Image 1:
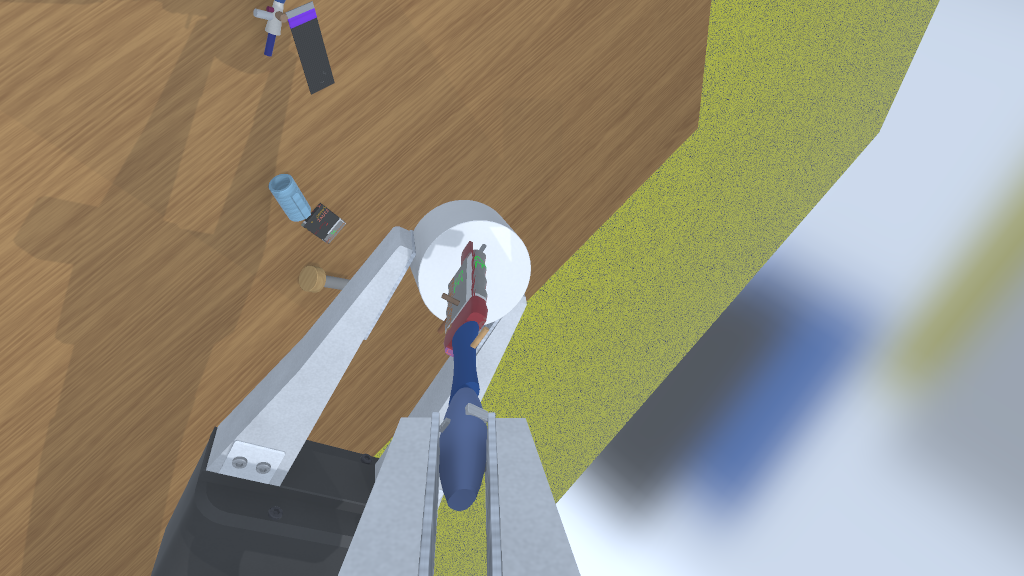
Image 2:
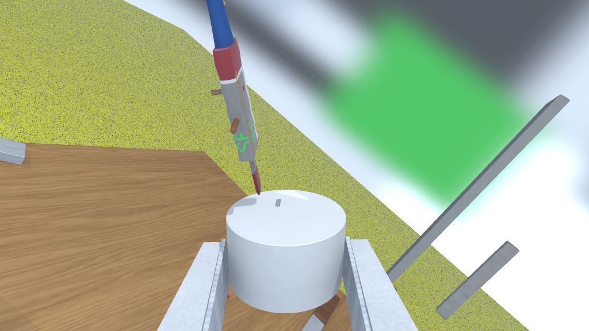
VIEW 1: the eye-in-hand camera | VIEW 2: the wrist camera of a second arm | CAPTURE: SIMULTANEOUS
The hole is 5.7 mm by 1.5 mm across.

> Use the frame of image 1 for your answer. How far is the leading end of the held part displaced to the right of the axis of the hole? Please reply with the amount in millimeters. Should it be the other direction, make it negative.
-4
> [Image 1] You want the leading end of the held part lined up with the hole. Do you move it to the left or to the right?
Right
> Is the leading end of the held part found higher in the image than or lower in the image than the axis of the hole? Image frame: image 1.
Higher
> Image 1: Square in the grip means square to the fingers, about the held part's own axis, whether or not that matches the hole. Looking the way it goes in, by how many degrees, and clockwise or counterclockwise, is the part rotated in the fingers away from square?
It's rotated 30.5° clockwise away from square.
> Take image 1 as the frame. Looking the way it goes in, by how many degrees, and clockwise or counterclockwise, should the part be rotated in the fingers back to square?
It should be rotated 30.5° counterclockwise back to square.
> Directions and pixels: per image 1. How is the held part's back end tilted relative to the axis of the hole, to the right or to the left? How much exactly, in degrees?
Left, 13.5°
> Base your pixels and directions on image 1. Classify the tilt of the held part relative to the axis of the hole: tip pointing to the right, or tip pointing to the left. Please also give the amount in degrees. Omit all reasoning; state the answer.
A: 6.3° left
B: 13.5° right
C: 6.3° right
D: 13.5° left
B
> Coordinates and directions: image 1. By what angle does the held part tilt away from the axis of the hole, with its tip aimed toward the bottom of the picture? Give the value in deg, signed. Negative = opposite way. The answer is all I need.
-5.3
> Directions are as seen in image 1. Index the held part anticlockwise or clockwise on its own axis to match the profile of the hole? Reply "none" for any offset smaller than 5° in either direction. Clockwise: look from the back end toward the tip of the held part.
none
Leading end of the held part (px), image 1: (467,246)
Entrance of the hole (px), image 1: (480,252)
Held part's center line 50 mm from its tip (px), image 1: (465,350)
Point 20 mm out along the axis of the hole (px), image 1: (498,279)
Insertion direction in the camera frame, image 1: [-0.29, -0.41, 0.87]
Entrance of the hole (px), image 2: (278,202)
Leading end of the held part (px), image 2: (259,191)
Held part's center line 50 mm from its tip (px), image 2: (219,20)
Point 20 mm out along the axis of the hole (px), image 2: (278,140)
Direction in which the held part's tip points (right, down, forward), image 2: [0.14, 0.85, 0.52]
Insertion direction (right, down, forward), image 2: [-0.01, 0.94, 0.34]
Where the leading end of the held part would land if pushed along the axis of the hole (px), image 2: (259,201)
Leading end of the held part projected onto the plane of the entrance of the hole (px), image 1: (464,241)
